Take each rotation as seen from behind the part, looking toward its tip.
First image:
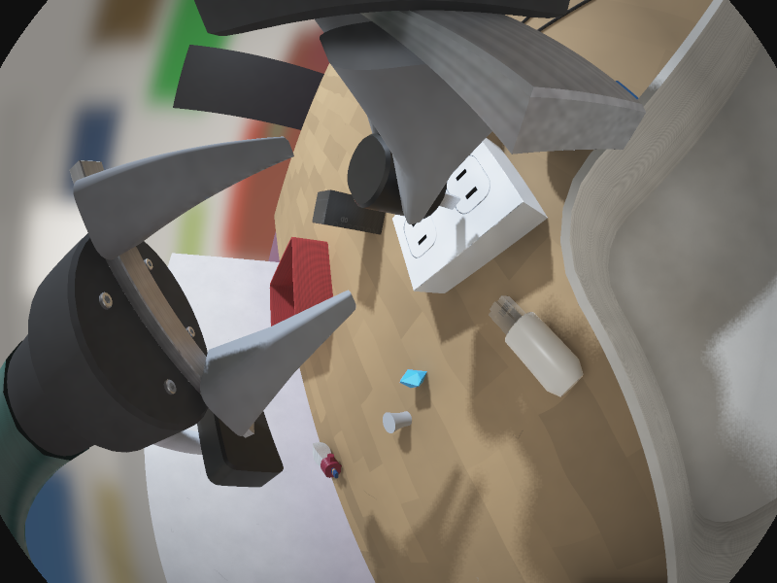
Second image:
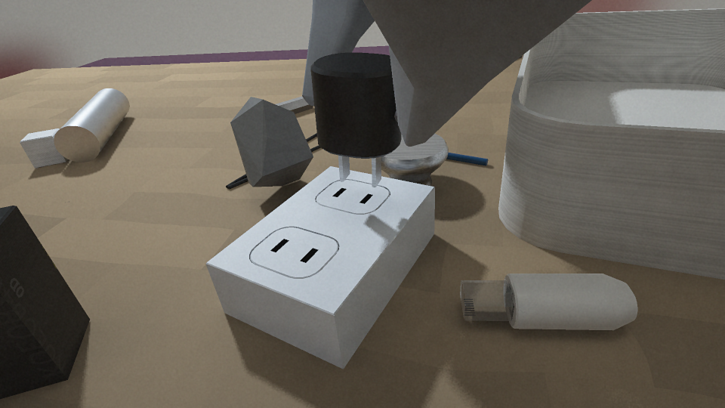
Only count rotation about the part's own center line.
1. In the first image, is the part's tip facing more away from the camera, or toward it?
away

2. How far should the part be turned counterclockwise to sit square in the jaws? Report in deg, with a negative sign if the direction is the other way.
-9.3

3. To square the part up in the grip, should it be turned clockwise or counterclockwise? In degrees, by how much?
clockwise, 9.3°

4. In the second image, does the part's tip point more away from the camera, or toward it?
away
